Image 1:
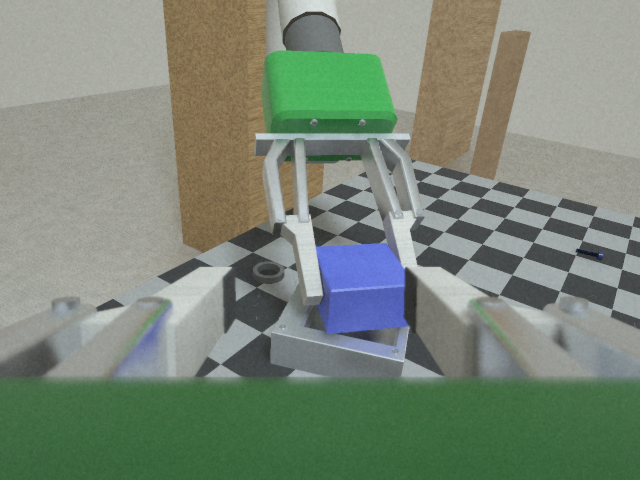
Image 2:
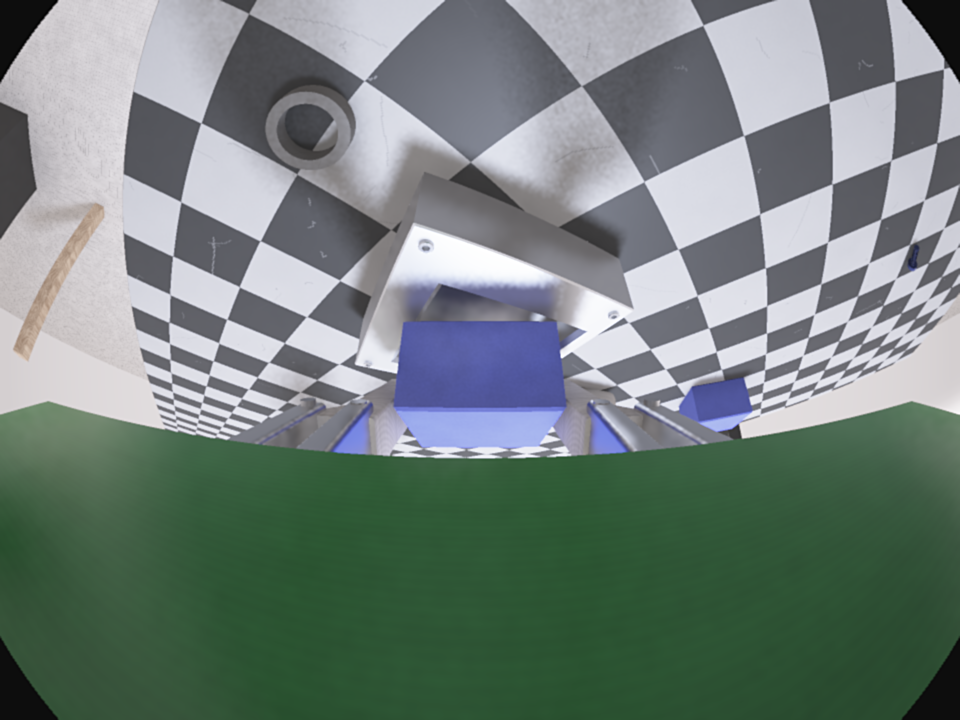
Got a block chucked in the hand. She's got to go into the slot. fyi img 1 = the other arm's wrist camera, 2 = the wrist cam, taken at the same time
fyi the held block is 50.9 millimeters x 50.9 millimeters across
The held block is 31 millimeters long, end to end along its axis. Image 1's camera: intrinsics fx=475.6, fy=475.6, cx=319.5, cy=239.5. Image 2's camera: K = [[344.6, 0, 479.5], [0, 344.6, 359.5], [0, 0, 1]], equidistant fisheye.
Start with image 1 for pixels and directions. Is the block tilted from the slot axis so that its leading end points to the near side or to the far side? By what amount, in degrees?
0.0°

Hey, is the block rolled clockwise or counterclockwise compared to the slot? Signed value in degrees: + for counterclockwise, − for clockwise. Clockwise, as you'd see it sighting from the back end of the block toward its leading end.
27.1

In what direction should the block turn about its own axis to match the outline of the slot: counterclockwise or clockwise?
clockwise

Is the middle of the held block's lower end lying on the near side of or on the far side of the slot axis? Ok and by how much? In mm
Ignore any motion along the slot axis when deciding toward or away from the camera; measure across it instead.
near side, 1 mm

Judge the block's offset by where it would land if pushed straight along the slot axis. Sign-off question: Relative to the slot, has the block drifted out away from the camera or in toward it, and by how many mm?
In toward the camera, 1 mm
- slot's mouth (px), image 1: [356, 308]
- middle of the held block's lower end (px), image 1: [356, 306]
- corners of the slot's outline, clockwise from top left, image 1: [325, 278], [403, 293], [393, 344], [303, 324]
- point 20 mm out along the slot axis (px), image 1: [359, 282]
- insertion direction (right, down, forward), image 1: [-0.06, 0.88, 0.47]
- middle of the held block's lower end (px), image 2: [479, 355]
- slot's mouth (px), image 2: [481, 347]
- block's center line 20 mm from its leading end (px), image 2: [479, 403]
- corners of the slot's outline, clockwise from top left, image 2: [442, 288], [580, 332], [505, 383], [395, 361]
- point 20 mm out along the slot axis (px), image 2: [481, 395]
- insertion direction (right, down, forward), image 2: [0.00, -0.89, 0.45]
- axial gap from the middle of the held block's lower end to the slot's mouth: 3 mm
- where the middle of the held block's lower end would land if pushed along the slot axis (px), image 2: [479, 349]
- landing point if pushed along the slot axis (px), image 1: [356, 309]
